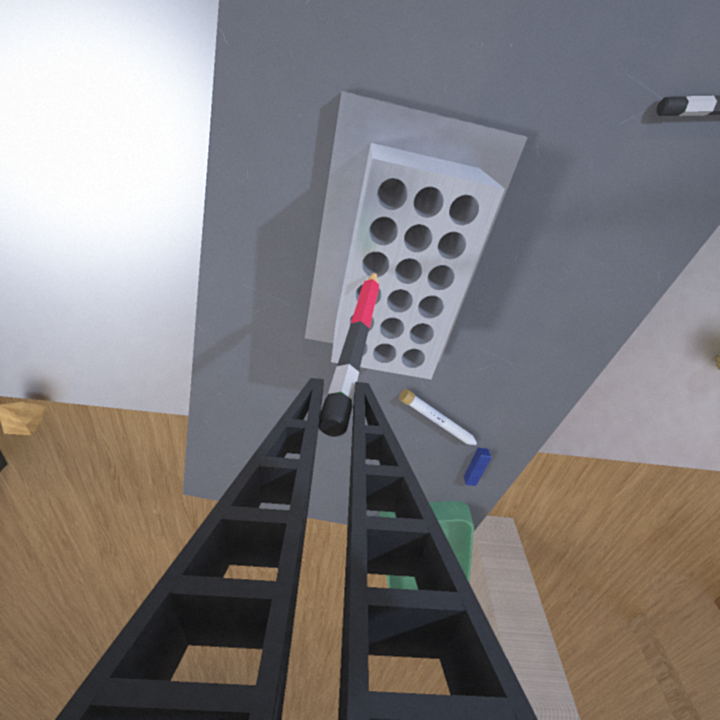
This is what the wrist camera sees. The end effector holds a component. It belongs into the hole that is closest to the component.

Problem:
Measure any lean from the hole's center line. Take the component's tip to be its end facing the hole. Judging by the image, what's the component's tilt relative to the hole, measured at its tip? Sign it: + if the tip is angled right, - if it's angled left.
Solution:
7.2°
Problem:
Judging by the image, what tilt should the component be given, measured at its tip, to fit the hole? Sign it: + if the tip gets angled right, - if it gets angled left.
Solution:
-7.2°
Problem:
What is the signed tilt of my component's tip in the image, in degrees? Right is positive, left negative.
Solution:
7.2°
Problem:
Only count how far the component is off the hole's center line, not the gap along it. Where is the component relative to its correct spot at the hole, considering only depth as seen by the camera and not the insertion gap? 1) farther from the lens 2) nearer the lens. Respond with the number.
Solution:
1
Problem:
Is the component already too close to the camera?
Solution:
No
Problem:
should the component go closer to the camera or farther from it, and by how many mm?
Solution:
closer to the camera, 3.0 mm
